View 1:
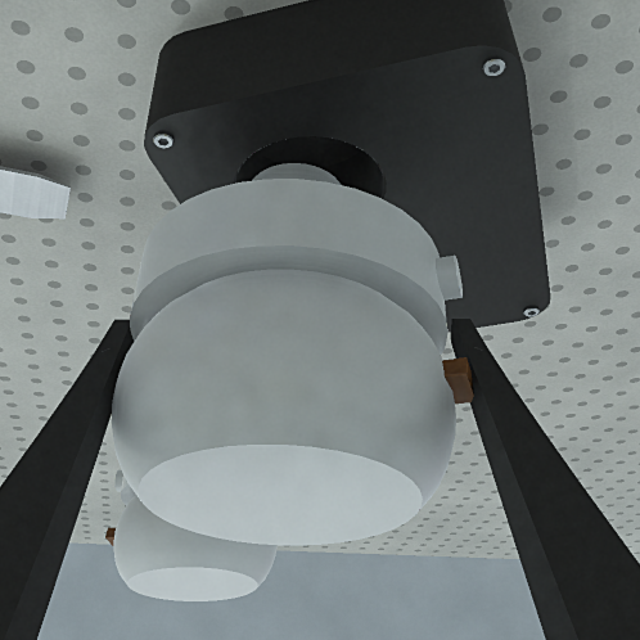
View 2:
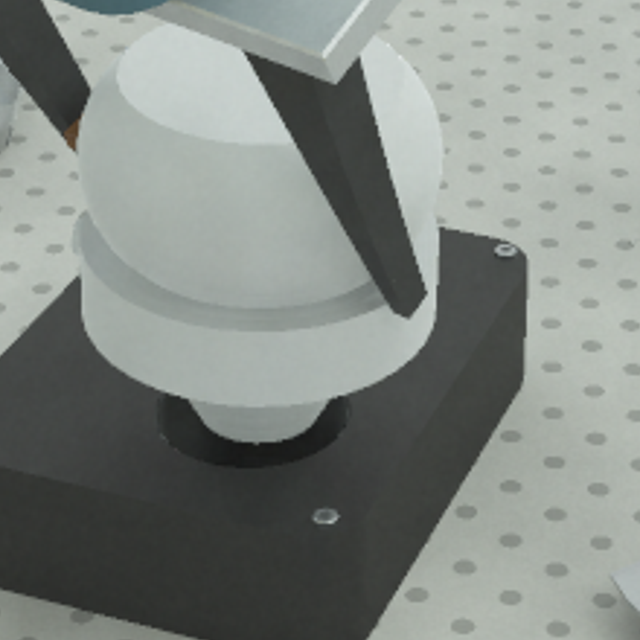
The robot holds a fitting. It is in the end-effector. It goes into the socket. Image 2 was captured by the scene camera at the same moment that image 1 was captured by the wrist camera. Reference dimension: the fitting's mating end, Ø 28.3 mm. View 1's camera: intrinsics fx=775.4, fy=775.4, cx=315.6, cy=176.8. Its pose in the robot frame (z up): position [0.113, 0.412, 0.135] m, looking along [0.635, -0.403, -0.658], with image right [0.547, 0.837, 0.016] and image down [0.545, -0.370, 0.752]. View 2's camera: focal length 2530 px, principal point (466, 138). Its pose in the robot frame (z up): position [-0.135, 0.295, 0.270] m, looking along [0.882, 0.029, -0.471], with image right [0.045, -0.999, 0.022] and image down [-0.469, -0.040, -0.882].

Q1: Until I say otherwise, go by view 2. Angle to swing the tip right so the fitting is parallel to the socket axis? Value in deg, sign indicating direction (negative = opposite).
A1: 1
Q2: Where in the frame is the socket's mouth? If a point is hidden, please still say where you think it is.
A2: (252, 410)
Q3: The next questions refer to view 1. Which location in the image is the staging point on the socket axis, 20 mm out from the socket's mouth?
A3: (310, 265)
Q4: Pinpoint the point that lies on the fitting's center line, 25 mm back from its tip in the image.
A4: (291, 294)
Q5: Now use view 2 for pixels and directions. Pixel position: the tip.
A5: (259, 406)
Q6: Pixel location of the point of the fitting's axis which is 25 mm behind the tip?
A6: (259, 282)
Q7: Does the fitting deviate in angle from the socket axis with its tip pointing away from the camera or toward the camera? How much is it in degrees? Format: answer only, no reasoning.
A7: away, 2°
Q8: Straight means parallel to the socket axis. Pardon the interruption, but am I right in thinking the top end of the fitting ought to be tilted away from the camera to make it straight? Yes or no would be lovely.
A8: Yes
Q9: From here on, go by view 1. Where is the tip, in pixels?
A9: (296, 195)
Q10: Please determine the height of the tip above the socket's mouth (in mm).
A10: 3.0 mm
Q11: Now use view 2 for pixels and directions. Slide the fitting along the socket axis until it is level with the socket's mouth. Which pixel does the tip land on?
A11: (259, 421)
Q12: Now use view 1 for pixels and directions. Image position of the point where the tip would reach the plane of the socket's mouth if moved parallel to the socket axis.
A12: (296, 184)
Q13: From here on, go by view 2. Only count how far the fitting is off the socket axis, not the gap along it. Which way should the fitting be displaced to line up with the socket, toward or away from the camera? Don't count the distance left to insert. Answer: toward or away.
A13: away
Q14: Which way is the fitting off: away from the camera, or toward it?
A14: toward
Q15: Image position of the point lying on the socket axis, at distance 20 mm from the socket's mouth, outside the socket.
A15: (250, 310)
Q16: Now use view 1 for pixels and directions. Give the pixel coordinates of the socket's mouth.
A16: (309, 189)
